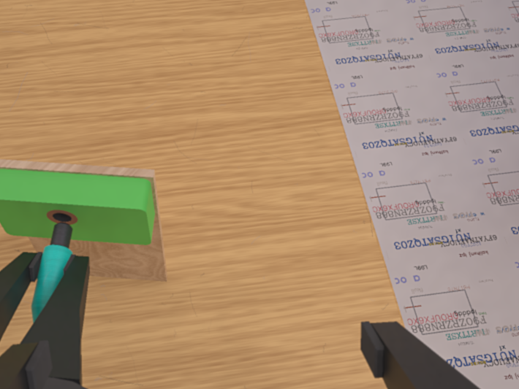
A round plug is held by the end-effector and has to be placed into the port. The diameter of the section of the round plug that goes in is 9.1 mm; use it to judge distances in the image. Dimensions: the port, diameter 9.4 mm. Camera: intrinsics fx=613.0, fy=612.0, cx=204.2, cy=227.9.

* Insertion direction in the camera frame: [0.08, -0.88, 0.46]

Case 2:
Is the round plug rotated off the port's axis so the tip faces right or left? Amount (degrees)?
0°
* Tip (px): (64, 225)
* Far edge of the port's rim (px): (61, 221)
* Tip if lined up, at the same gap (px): (60, 225)
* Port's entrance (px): (62, 217)
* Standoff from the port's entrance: 4 mm
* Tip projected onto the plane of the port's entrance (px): (65, 217)
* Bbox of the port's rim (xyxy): [52, 212, 71, 222]
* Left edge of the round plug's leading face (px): (57, 224)
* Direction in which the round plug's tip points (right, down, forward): [0.08, -0.88, 0.46]
